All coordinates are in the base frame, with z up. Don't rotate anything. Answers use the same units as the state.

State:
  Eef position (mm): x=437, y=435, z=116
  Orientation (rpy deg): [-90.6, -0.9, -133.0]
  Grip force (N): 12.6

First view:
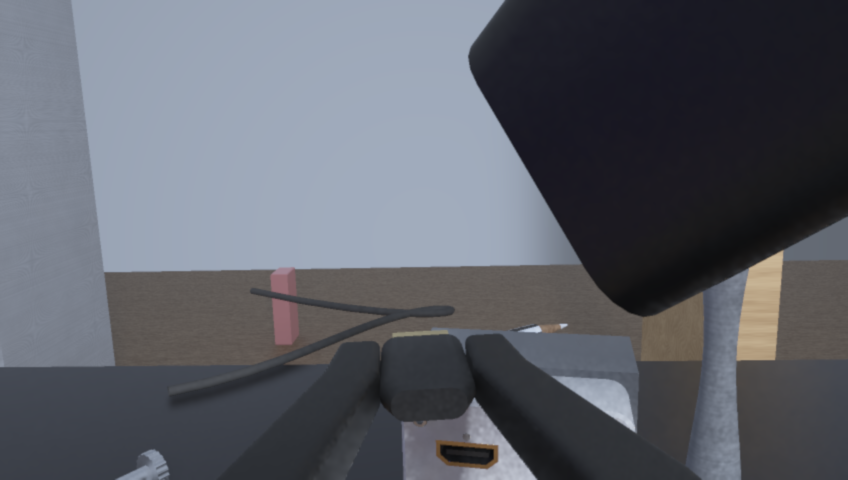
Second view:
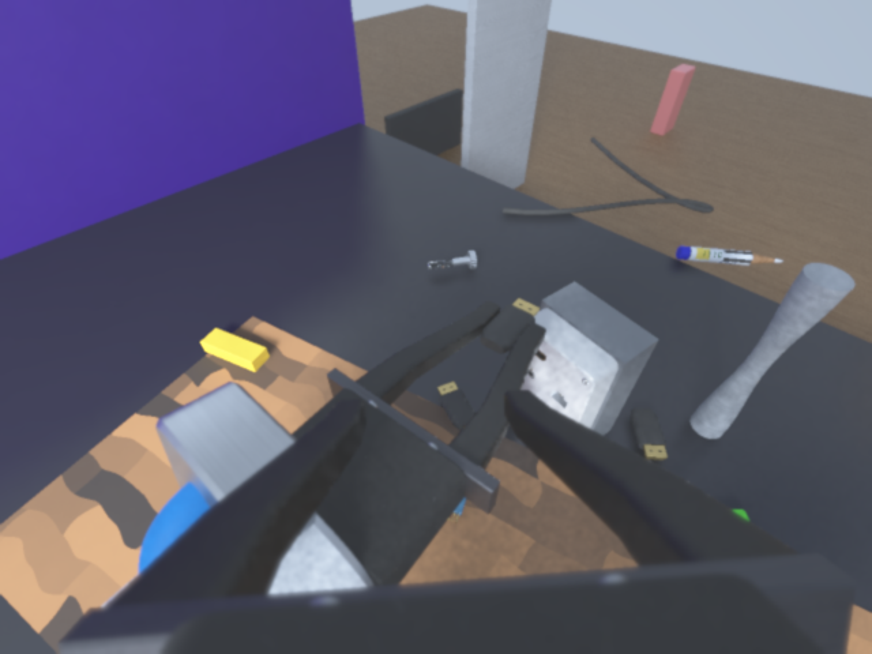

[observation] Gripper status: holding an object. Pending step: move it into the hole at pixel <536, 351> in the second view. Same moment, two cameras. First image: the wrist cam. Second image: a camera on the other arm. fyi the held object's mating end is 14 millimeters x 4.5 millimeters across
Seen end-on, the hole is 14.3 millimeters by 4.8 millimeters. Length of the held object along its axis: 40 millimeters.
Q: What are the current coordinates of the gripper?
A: x=437, y=435, z=116
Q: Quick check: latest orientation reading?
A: [-90.6, -0.9, -133.0]
